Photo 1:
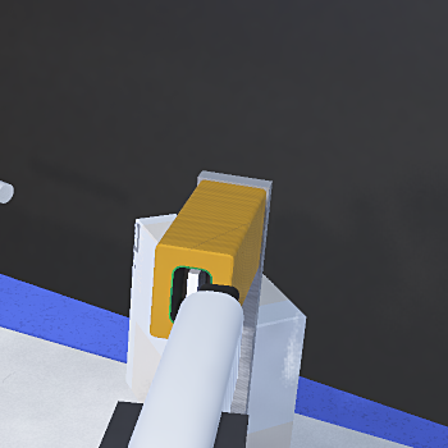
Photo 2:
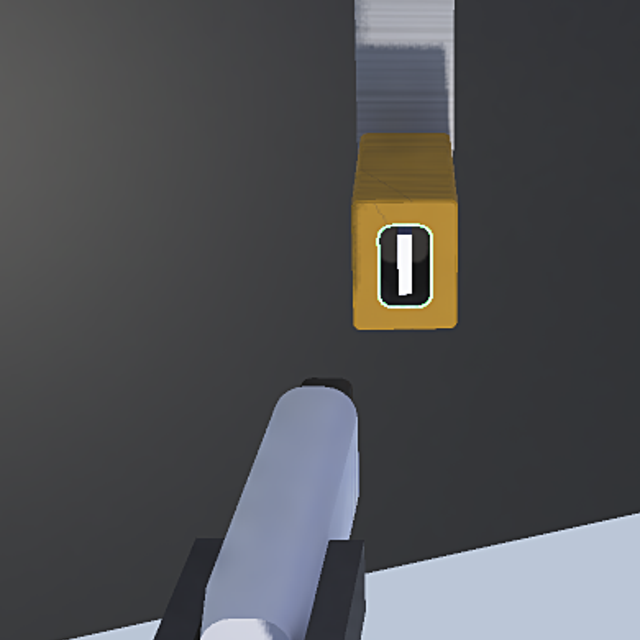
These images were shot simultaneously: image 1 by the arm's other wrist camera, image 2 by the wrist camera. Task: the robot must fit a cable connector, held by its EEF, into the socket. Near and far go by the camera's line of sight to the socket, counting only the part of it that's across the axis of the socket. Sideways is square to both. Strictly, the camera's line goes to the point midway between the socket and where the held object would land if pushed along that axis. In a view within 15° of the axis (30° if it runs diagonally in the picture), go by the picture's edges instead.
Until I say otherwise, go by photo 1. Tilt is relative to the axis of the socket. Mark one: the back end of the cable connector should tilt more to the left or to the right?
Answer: left
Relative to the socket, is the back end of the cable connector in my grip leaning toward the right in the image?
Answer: Yes
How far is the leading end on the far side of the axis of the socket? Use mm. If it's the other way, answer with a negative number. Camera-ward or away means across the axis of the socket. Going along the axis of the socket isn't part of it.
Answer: -14.1
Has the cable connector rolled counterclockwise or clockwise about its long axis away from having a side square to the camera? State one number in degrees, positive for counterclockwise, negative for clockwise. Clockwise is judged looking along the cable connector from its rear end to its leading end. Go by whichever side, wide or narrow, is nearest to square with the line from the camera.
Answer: 9.7
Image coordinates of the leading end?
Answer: (217, 315)
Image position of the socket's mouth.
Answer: (190, 297)
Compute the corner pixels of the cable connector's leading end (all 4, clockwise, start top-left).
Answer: (199, 281), (240, 286), (234, 348), (194, 344)
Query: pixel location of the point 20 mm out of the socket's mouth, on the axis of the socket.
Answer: (160, 352)
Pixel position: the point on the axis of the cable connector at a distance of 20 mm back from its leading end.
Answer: (197, 383)
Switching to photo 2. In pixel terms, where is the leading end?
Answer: (327, 417)
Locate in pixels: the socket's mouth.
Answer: (405, 266)
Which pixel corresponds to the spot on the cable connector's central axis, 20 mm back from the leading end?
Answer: (302, 505)
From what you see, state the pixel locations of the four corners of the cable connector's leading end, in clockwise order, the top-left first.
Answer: (300, 376), (352, 377), (354, 458), (303, 457)
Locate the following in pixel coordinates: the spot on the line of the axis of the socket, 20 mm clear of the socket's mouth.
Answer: (404, 324)
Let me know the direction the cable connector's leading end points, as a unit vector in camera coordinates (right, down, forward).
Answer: [-0.02, -0.32, 0.95]
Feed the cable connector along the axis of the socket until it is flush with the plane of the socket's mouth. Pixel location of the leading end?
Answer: (337, 337)
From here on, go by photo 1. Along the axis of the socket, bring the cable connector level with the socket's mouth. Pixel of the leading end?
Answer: (246, 253)
